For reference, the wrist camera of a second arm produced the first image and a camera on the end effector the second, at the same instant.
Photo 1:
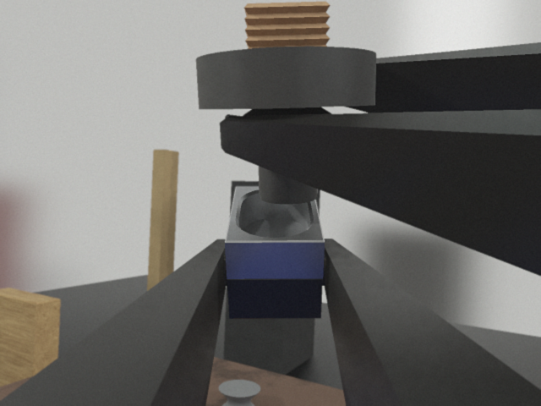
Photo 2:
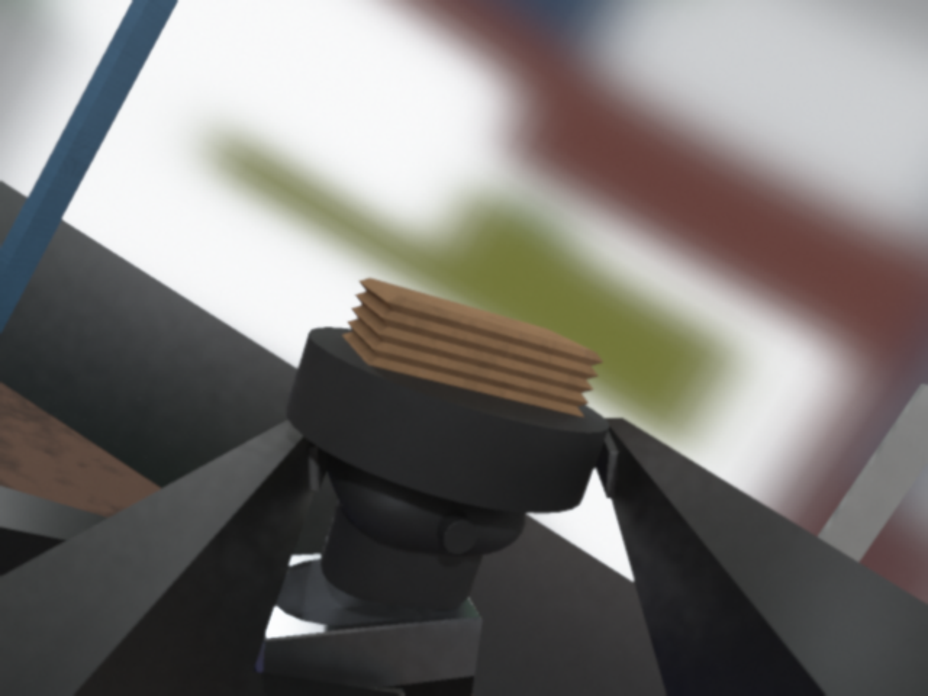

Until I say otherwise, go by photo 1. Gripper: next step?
Tilt the held component's rear end 12.2° toward the camera, pivoting on its tip. Shift the held component 4 mm left and 5 mm toward the camera. Then slide it straight in.

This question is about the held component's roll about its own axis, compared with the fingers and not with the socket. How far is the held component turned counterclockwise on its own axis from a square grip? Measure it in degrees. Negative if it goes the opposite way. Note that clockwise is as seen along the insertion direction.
+21.2

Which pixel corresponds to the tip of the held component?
(287, 194)

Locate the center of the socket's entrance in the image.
(274, 210)

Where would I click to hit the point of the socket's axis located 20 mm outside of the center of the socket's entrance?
(274, 149)

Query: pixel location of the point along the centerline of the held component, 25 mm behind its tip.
(286, 115)

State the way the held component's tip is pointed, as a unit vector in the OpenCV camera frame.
[0.03, 0.98, 0.22]

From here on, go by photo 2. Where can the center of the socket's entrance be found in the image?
(363, 586)

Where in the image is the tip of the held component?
(394, 581)

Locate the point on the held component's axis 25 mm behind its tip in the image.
(433, 461)

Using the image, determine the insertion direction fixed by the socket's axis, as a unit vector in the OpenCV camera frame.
[-0.12, 0.97, 0.22]

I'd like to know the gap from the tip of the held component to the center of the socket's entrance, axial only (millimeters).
3

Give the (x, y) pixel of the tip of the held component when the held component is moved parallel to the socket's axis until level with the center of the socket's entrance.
(392, 596)

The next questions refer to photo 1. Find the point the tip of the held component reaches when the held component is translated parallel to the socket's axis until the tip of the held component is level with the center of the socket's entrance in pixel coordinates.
(287, 203)

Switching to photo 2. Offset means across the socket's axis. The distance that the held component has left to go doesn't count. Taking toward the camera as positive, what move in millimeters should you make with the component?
-3 mm

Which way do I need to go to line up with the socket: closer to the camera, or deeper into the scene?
Deeper into the scene.
